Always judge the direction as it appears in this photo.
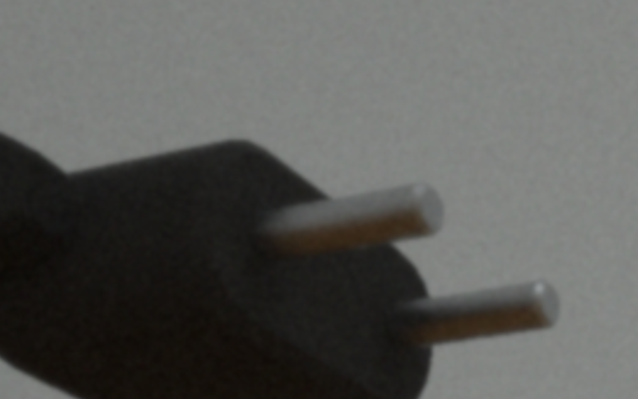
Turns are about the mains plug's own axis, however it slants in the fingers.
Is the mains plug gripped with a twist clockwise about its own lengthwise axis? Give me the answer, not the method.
No
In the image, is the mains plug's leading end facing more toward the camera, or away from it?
Toward
